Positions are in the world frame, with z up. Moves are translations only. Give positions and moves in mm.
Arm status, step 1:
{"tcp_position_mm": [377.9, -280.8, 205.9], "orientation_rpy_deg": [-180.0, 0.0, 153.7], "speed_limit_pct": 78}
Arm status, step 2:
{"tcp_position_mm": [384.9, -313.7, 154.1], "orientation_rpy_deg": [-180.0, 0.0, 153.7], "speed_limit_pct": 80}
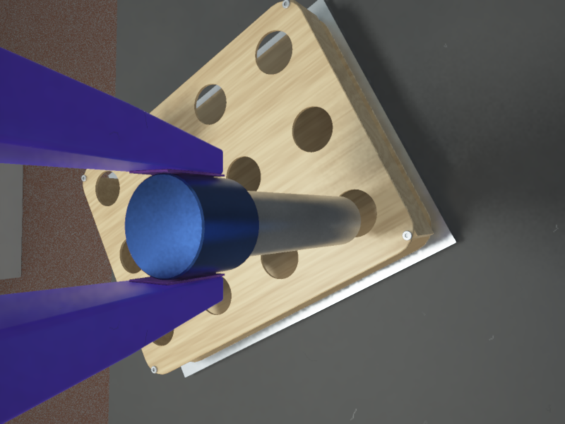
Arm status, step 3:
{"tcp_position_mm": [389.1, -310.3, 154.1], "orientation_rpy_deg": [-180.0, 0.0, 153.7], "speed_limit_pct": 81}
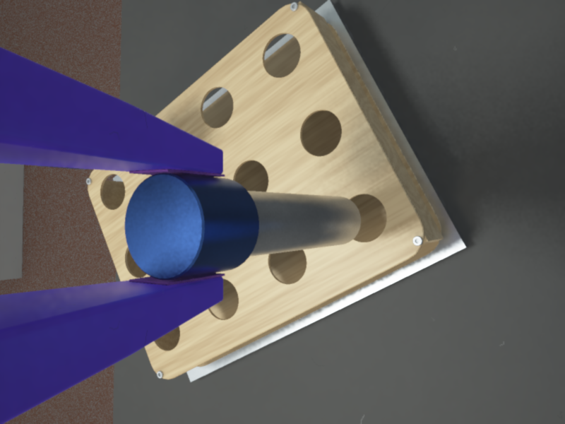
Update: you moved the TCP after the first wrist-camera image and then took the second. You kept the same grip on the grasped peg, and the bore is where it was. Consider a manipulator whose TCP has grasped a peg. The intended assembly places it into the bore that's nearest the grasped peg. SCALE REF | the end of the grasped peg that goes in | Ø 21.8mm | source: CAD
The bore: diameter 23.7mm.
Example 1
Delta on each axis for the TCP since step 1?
[11.2, -29.5, -51.8]

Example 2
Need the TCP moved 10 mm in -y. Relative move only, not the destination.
[0.0, -10.0, 0.0]
